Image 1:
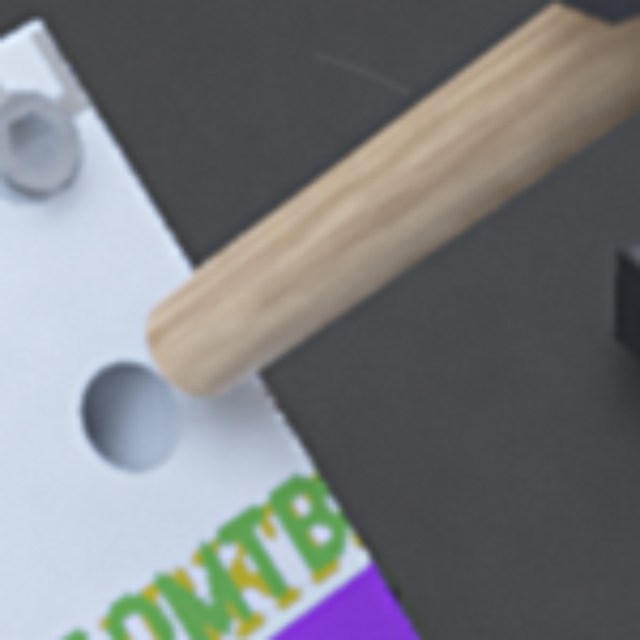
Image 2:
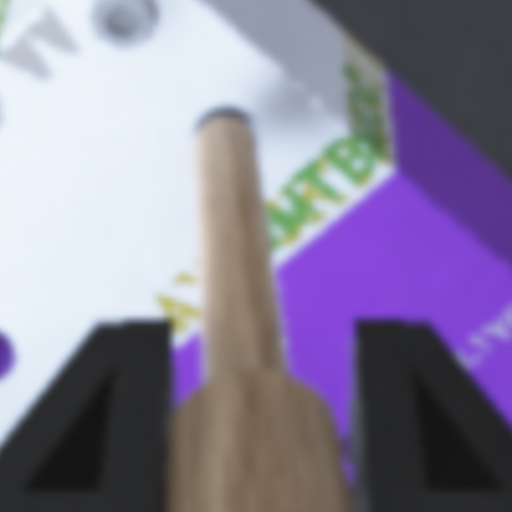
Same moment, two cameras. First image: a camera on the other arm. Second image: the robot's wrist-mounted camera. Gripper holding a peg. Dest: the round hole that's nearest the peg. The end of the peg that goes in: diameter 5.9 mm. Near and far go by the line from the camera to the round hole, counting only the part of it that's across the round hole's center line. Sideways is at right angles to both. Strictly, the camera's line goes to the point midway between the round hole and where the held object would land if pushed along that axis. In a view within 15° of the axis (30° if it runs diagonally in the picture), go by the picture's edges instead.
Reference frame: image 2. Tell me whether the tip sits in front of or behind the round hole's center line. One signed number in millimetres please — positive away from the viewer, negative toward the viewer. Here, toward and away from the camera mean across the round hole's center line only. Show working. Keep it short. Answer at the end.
Image 2: tip at (224, 148), round hole at (226, 133)
Image 1: tip at (193, 345), round hole at (131, 416)
Let g be the gap along the axis, d the offset away from image 2's camera, and s the offset to the right in image 2
s ≈ -0.1 mm
In image 2 it looks 1.3 mm out along the axis: 0.53 g + 0.85 d = 1.3
In image 1 it looks 4.5 mm out along the axis: 0.5 g - 0.57 d + 0.65 s = 4.5
Solving: g = 6.4 mm, d = -2.4 mm
So: -2.4
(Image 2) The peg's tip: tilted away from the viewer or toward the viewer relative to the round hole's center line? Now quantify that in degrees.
10° away
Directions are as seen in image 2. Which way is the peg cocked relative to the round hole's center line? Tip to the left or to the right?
Left
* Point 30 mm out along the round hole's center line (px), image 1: (433, 268)
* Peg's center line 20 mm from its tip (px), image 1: (422, 181)
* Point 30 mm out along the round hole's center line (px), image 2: (219, 341)
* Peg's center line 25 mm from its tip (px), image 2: (237, 278)
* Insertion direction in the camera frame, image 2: [0.00, -0.61, 0.80]
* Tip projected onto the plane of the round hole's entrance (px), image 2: (226, 110)
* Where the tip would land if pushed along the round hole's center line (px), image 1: (138, 373)
